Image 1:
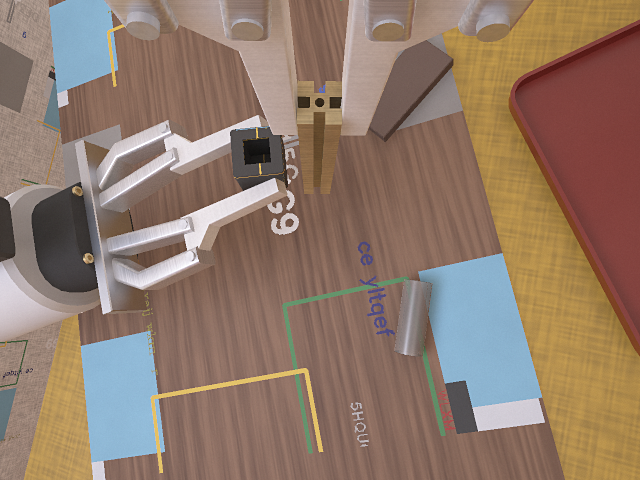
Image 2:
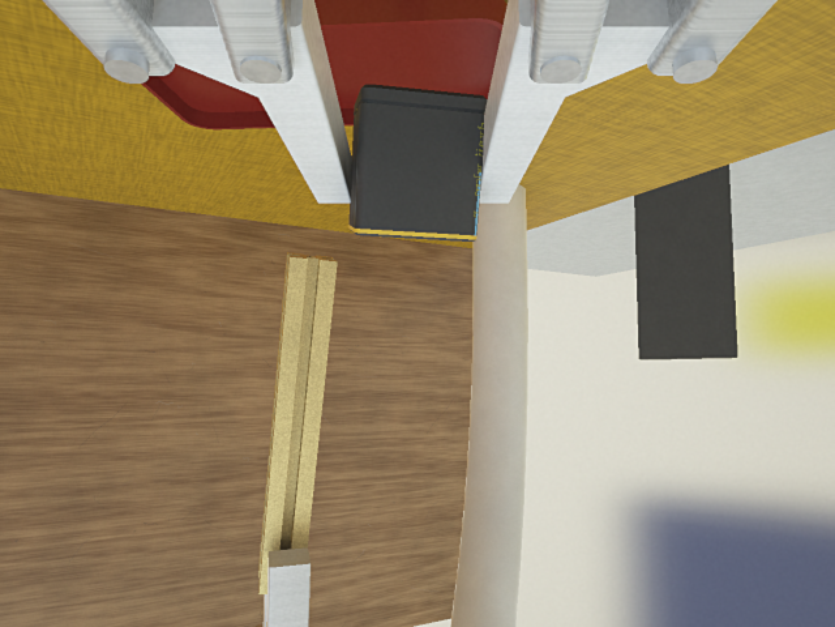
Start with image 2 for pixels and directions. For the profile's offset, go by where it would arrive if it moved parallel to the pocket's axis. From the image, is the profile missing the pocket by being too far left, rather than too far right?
Yes
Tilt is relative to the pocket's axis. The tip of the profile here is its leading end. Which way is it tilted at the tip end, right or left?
right
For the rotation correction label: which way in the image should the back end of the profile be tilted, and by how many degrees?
Right, 3.6°
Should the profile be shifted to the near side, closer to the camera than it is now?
Yes
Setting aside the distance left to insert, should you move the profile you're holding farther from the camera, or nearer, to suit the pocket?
Nearer
